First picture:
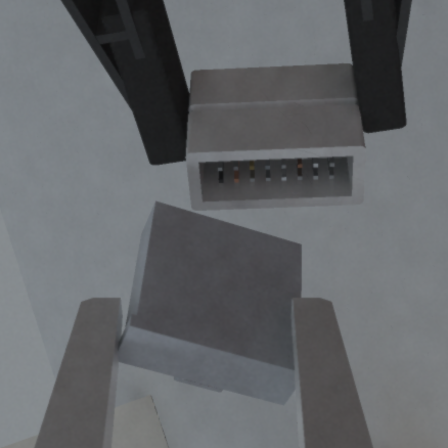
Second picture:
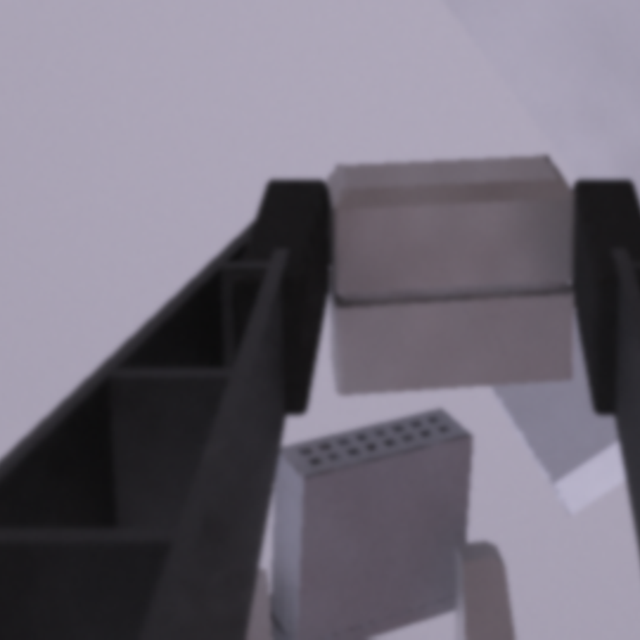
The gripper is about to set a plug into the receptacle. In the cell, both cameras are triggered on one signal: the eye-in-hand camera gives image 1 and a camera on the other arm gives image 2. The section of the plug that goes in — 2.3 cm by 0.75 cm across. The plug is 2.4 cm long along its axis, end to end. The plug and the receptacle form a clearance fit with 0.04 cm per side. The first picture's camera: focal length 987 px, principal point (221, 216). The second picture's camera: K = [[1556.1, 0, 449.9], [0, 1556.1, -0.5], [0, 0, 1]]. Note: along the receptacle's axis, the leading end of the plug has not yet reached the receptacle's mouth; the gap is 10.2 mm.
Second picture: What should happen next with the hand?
Swing the plug's tail end 3.3° right, pivoting on its leading end. Turn it 23.1° counterclockwise, as seen from its tail end. Move the plug 8.8 mm right and 1.4 mm towards the camera. Then guide it straight in.

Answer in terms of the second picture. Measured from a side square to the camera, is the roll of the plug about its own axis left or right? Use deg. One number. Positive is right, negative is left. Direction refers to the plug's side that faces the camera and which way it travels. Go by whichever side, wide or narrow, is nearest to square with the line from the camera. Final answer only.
29.9

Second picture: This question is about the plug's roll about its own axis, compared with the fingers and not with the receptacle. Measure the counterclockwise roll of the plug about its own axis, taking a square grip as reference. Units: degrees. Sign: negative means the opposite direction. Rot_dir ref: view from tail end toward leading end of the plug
-19.5
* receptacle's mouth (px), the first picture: (276, 179)
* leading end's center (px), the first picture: (221, 237)
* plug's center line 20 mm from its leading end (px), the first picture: (212, 342)
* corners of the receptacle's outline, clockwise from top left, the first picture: (198, 162), (353, 155), (351, 196), (202, 201)
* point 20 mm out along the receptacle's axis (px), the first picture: (280, 271)
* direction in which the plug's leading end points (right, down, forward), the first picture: [0.06, -0.70, 0.71]
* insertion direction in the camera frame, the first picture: [0.01, -0.68, 0.74]
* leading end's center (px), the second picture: (376, 440)
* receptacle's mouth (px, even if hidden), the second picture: (449, 365)
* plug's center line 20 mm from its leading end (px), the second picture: (368, 586)
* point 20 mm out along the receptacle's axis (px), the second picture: (449, 518)
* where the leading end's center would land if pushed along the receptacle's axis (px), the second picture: (375, 361)
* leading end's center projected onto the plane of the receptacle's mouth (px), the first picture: (222, 192)
